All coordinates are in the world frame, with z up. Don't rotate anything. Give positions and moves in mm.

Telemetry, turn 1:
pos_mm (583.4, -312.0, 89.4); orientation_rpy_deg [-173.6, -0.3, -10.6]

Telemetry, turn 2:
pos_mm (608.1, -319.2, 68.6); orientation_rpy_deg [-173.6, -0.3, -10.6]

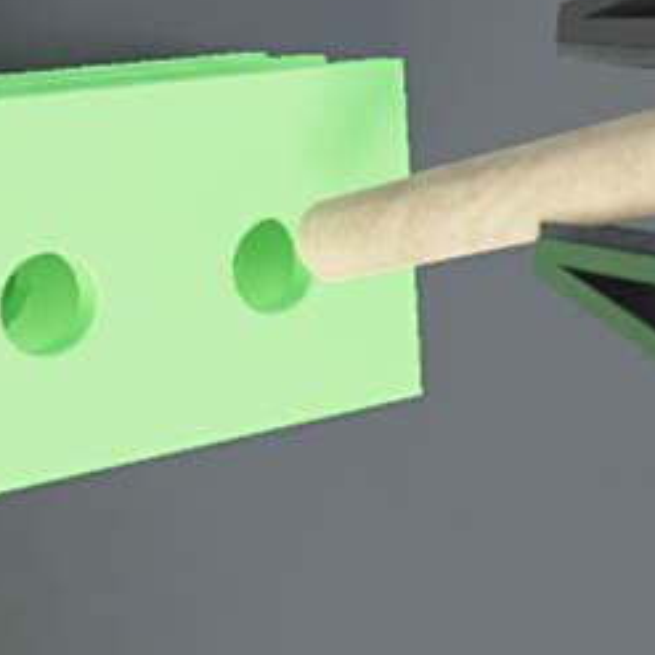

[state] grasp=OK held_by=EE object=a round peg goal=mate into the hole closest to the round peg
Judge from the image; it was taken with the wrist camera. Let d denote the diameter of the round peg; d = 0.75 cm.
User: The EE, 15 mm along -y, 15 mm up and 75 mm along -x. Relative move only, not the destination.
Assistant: (-75.0, -15.0, 15.0)
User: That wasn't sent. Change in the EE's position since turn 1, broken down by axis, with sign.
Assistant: (24.7, -7.2, -20.8)
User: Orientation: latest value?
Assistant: [-173.6, -0.3, -10.6]
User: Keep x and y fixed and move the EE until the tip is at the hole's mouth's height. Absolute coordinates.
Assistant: (608.1, -319.2, 60.9)
